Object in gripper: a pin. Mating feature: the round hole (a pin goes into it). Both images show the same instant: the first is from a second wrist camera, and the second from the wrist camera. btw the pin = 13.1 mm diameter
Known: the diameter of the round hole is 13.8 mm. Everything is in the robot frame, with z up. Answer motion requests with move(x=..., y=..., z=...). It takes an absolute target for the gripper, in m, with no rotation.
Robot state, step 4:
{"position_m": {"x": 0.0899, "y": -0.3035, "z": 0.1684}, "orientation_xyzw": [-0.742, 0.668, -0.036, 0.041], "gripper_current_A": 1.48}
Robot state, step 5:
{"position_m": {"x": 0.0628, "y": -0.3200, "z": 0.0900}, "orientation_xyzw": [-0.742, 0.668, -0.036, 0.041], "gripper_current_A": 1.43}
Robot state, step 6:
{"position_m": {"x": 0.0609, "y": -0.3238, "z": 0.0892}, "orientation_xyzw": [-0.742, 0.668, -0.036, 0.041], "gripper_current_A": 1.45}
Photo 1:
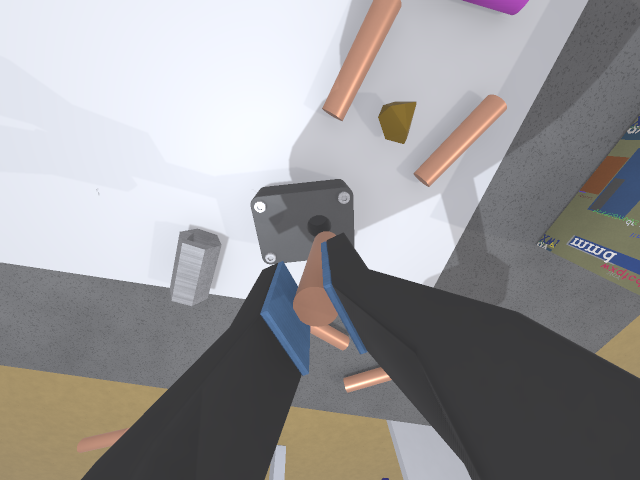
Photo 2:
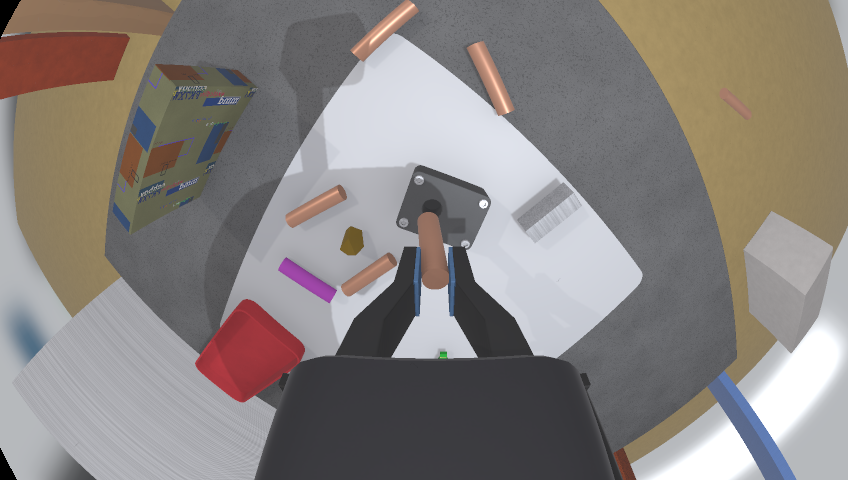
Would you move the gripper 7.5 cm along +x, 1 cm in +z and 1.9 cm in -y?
move(x=0.1359, y=-0.3428, z=0.0992)
